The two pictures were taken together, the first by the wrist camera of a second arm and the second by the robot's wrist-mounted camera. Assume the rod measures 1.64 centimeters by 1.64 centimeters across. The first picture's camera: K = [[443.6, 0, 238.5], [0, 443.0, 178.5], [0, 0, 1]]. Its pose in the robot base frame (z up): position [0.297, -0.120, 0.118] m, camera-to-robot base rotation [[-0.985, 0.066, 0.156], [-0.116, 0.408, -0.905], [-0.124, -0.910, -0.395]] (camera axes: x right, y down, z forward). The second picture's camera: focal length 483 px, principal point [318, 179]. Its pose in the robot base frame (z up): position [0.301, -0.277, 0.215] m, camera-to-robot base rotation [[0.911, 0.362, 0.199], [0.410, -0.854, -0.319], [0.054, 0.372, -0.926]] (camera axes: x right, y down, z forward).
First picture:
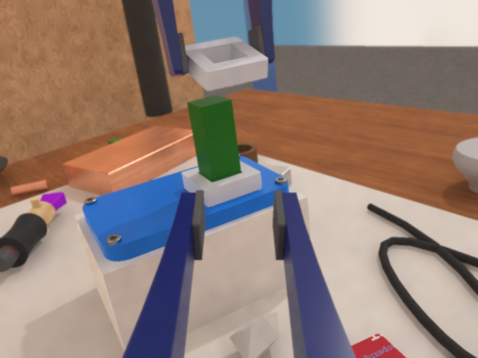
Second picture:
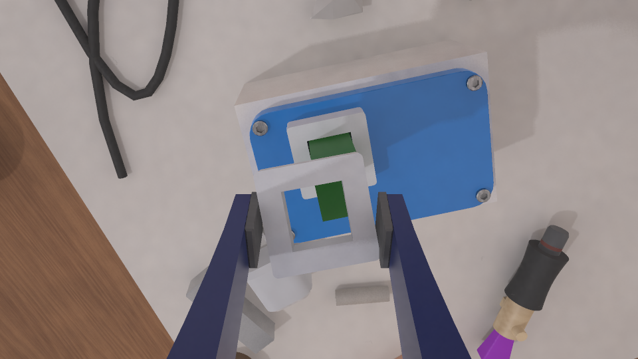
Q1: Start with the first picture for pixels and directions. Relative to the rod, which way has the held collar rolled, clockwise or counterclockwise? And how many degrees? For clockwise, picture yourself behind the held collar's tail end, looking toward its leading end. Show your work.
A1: Across its leading end, its midline runs from [192, 77] to [251, 65]
Matched to the rod, that would run from [192, 78] to [251, 64]
So it's rolled about 1° clockwise
So: clockwise, 1°
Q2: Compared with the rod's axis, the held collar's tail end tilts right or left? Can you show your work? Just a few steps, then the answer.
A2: Leading end at [223, 71]
10 mm back along its center line: [222, 51]
If it were straight, that would be at [220, 49]
The difference has a component of 2.5 px right
At about 2.14 px/mm, that's 2.5 / 2.14 = 1.2 mm
Its tail end leans asin(1.2 / 10) = 7° that way, so its leading end points left
So: right
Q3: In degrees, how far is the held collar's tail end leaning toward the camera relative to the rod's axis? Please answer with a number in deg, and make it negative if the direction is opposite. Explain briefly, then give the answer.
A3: If it were straight, the held collar would be seen about 81° from end-on
It's seen about 65° from end-on
Its tail end leans 81 - 65 = 16° toward the camera, so its leading end points away from the camera
So: 16
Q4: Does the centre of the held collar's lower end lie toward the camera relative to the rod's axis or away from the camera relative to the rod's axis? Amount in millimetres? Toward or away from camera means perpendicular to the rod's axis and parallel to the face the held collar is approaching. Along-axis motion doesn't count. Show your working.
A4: The first picture: leading end at [223, 71], rod at [208, 100]
The second picture: leading end at [317, 211], rod at [342, 195]
Let g be the gap along the axis, d the offset away from the first picture's camera, and s the offset to the right in the first picture
s ≈ 8.7 mm
In the first picture it looks 12.8 mm out along the axis: 0.98 g + 0.22 d = 12.8
In the second picture it looks 3.0 mm out along the axis: 0.41 g + 0.81 d - 0.41 s = 3.0
Solving: g = 12.7 mm, d = 1.7 mm
So: away, 1.7 mm
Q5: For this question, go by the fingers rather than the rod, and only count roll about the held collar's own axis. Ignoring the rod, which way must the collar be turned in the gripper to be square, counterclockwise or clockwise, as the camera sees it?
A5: It must be turned clockwise in the gripper.
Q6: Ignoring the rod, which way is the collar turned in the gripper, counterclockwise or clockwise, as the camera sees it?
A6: It's turned counterclockwise in the gripper.
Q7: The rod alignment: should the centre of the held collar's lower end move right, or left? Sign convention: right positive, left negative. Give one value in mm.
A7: -8.7
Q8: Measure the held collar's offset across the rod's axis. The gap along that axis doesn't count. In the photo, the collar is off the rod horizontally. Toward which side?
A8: The right side
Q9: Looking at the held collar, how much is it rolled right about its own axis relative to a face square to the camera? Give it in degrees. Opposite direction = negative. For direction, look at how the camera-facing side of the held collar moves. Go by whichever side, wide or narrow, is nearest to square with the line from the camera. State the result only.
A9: 27
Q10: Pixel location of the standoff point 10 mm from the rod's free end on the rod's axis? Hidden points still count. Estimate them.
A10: [205, 80]
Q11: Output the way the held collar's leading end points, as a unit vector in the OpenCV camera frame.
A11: [-0.02, 0.79, 0.62]
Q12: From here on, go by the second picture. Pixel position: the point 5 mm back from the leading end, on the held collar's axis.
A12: [317, 214]
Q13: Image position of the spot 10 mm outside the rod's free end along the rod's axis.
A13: [345, 208]
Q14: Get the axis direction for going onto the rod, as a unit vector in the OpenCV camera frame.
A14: [-0.05, -0.37, 0.93]
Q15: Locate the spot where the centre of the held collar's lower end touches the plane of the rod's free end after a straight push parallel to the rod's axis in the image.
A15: [315, 194]
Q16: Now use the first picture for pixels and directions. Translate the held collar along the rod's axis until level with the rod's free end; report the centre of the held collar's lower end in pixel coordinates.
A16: [226, 97]
